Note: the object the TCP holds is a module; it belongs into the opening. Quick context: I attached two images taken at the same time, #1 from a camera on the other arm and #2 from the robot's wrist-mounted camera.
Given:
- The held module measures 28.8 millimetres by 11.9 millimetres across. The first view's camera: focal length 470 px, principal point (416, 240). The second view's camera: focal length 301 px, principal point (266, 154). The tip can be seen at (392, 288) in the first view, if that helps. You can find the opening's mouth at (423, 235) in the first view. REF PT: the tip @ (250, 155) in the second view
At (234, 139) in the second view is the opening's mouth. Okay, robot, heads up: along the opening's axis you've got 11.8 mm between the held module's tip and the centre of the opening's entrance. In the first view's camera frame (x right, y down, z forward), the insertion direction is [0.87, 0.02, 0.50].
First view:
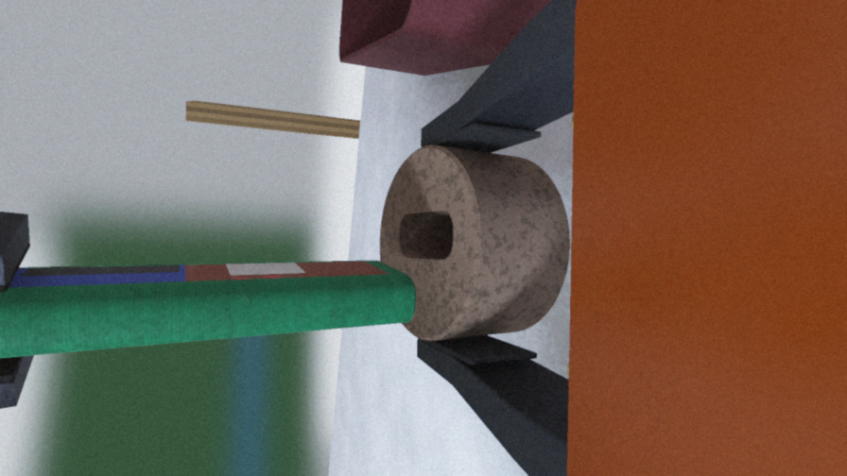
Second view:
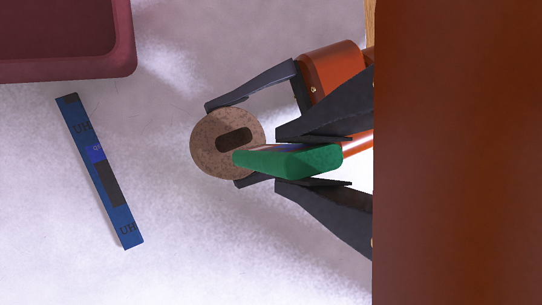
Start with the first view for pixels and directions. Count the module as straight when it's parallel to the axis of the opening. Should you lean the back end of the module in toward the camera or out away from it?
toward

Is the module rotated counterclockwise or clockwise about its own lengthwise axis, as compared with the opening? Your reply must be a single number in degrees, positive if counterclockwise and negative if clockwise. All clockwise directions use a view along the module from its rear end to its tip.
-8

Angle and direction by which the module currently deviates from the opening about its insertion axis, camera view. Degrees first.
8° clockwise

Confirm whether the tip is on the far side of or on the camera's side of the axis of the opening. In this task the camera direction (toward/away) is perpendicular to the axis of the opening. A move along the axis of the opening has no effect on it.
Camera's side

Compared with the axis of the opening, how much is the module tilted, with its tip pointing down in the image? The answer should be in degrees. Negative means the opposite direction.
-1

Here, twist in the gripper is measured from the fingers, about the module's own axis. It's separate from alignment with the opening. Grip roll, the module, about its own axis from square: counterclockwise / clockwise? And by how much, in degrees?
Counterclockwise, 15 degrees
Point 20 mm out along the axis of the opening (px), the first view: (358, 233)
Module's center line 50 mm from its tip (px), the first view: (180, 299)
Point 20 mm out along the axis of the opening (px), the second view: (241, 138)
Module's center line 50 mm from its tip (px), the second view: (275, 157)
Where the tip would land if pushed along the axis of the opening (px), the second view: (246, 155)
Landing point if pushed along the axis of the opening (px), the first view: (430, 287)

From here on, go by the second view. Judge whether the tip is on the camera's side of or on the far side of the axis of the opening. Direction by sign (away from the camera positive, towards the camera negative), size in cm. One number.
0.80

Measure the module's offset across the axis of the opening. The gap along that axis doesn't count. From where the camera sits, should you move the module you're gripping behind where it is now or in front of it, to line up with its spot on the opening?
In front
